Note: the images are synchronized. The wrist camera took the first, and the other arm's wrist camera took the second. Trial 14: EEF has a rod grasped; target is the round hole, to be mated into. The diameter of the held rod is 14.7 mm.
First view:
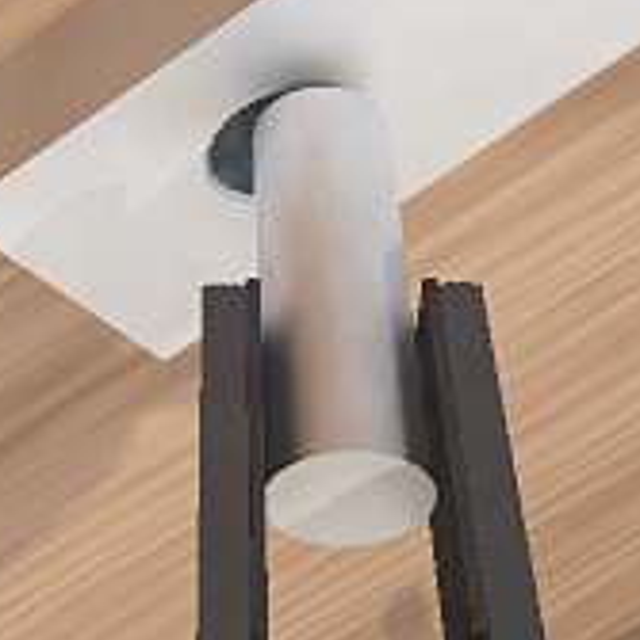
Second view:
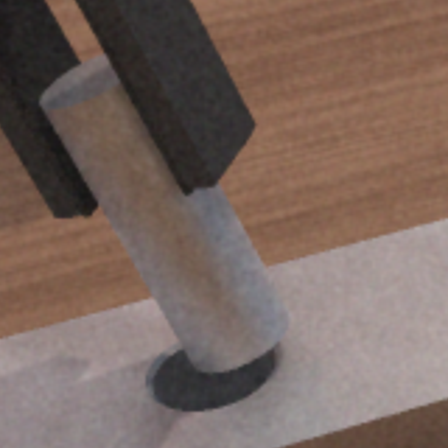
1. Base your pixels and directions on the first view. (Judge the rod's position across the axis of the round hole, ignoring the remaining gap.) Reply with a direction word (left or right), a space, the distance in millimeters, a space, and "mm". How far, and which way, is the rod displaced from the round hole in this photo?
right 4.6 mm
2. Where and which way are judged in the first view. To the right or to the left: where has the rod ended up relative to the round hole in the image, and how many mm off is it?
To the right, 4.6 mm
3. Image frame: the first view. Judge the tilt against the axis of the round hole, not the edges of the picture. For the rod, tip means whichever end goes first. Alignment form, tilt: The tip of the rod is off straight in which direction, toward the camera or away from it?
The tip is off straight by 6° away from the camera.
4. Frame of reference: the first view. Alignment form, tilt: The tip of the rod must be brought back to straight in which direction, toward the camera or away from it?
The tip must be brought back 6° toward the camera.
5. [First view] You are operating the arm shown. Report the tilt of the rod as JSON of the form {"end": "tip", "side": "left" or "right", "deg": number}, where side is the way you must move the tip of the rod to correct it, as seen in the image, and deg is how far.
{"end": "tip", "side": "left", "deg": 15}
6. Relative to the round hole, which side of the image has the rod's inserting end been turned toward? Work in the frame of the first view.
Right
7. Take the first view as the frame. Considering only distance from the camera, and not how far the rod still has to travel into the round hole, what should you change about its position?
Move it farther from the camera
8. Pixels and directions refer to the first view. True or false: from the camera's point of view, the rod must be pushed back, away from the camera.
True
